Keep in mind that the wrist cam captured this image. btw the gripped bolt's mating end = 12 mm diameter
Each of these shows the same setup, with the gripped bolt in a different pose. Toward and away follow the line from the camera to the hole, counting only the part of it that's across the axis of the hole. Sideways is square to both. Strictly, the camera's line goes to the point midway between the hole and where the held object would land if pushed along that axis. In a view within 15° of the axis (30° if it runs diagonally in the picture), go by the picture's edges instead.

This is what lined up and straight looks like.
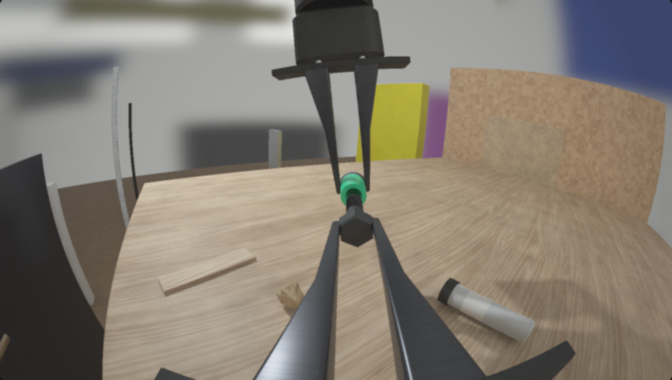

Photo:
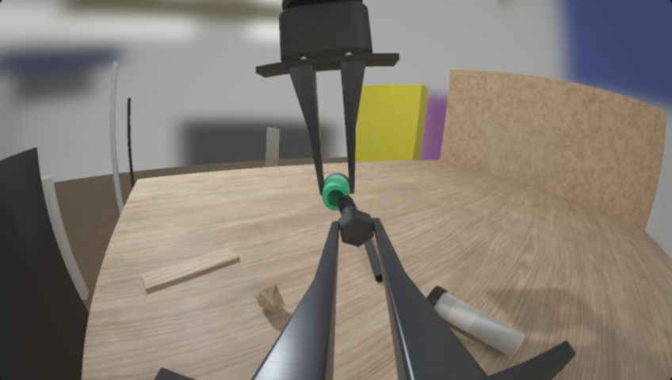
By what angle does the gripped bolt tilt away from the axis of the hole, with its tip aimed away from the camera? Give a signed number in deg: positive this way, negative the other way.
1
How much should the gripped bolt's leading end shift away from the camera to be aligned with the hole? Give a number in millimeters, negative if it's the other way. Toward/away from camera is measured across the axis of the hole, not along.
-1
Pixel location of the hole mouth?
x=335, y=198

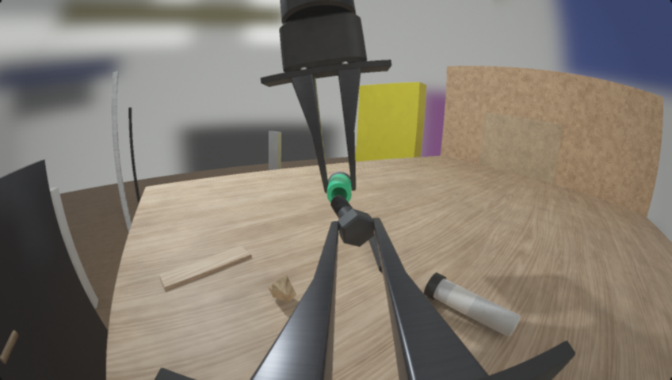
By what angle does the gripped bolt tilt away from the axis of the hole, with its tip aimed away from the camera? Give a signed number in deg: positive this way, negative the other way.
1
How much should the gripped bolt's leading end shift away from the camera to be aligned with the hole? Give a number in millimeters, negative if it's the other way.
3
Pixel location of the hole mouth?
x=339, y=194

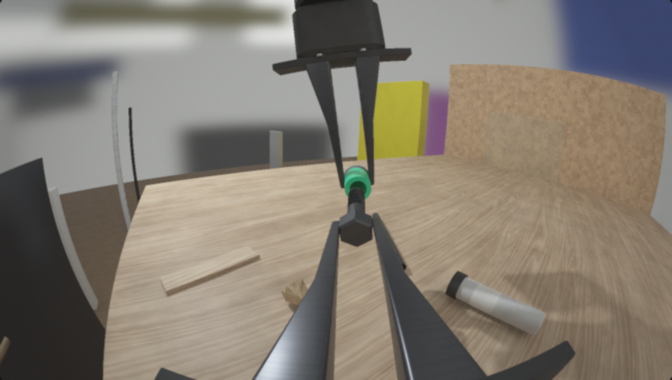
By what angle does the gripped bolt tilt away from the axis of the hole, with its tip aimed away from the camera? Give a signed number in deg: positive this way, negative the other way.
-9
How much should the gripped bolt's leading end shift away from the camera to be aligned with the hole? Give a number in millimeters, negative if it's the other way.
0
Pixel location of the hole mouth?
x=358, y=189

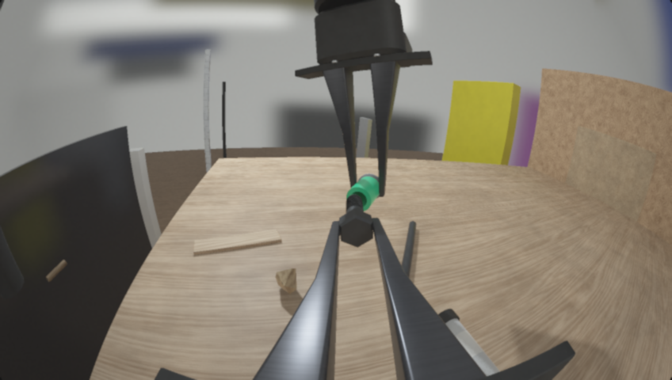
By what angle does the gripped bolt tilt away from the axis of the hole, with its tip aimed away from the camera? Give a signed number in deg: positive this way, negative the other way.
16
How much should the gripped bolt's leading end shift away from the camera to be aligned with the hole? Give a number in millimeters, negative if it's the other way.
1
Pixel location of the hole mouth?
x=358, y=199
